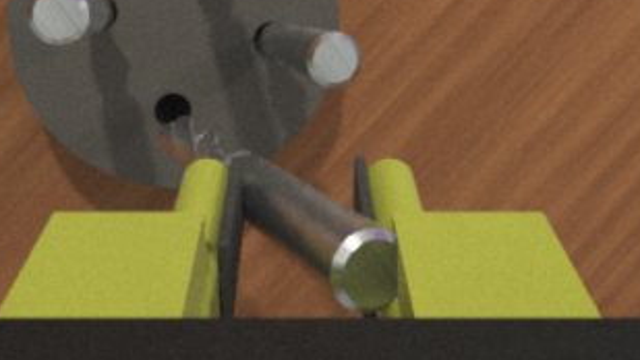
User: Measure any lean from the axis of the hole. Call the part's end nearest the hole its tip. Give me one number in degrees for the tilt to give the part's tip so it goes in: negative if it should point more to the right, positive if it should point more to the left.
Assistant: -10°
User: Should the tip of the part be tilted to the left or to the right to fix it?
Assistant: The tip should be tilted to the right.
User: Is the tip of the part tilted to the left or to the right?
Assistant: The tip is tilted to the left.
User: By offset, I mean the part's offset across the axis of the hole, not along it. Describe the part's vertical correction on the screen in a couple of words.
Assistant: Move it up
